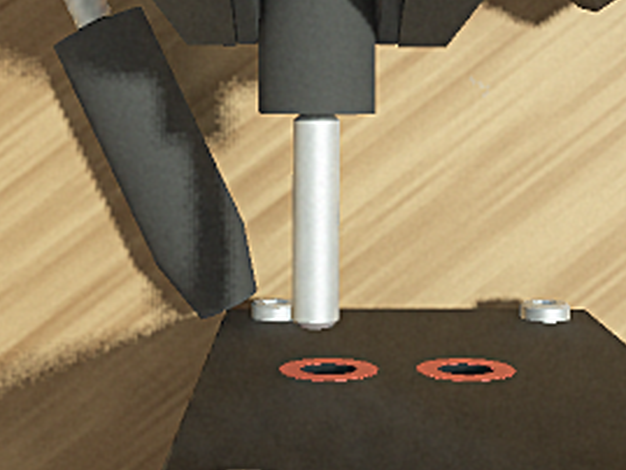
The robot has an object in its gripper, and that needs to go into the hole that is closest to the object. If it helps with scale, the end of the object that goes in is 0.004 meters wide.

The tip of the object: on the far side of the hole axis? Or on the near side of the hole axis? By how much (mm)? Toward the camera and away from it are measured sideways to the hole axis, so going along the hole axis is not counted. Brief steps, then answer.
Tip at [314, 325], hole at [328, 369]
Gap along the axis ≈ 3.3 mm
Pushed straight in, it lands at [314, 364]
Its miss has a component of 4.6 px to the far side
Scale that way ≈ 2.59 px/mm
Offset = 4.6 / 2.59 = 1.8 mm
Final answer: Far side, 1.8 mm
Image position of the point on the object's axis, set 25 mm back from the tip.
[317, 31]
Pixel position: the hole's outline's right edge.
[357, 369]
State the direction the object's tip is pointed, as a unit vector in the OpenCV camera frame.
[-0.01, 1.00, -0.04]
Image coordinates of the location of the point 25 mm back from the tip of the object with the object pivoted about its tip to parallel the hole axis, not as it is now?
[317, 31]
